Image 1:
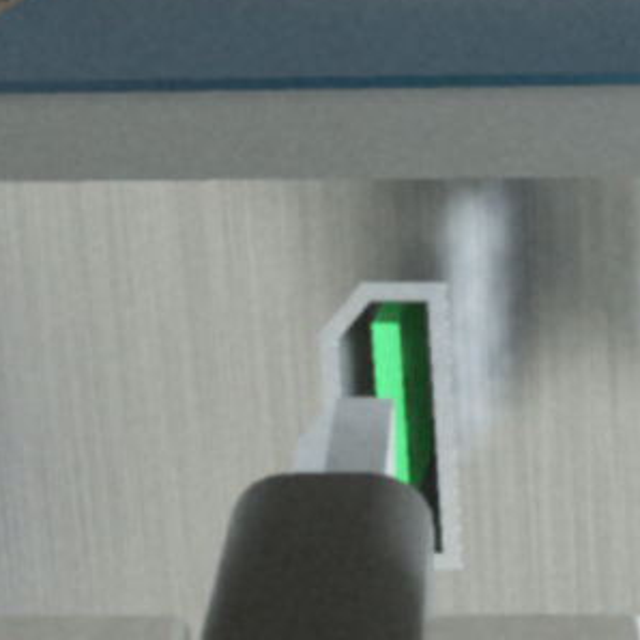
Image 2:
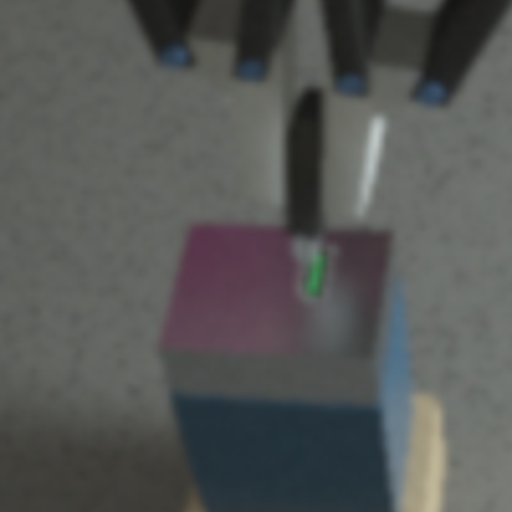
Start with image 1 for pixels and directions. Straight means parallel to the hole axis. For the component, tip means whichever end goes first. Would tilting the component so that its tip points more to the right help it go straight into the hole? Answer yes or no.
yes
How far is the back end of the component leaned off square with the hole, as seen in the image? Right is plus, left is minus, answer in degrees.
6°
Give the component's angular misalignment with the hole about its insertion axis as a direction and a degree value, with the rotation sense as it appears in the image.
clockwise 3 deg
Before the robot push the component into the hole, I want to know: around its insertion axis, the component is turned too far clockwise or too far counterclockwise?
Too far clockwise
